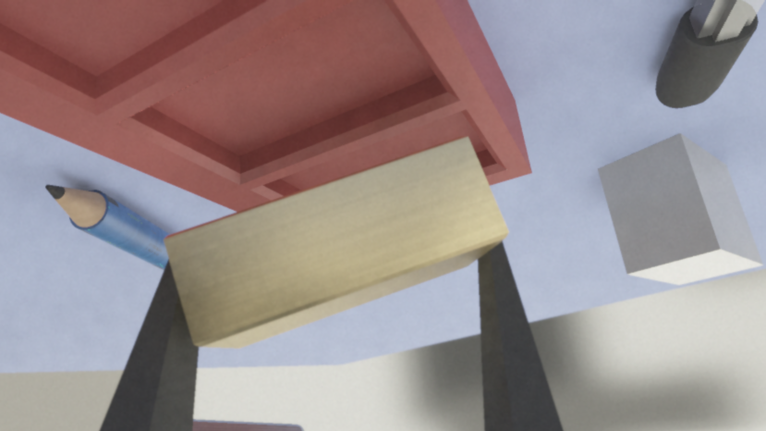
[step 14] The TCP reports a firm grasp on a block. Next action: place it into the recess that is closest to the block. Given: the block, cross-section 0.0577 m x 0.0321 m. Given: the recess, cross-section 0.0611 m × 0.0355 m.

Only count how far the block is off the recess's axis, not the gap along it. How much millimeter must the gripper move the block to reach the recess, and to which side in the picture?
5 mm to the left

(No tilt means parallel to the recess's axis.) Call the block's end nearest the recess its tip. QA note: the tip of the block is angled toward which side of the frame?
Left

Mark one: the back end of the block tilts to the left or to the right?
right

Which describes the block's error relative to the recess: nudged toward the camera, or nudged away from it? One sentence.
It's nudged away from the camera.

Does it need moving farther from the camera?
No.

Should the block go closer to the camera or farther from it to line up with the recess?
Closer

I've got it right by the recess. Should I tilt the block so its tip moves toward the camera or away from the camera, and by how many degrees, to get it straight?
Tip away from the camera, 5.9°
